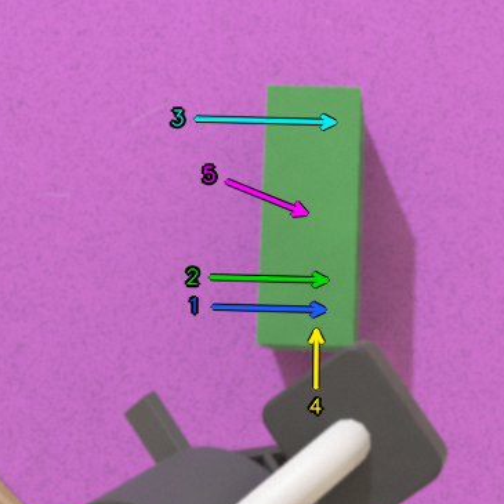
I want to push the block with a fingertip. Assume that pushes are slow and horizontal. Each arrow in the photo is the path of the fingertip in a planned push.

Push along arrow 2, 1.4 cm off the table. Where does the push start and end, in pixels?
From (211, 277) to (325, 280)

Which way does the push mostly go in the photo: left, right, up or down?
right

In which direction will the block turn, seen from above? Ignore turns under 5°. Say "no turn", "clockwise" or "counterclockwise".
counterclockwise
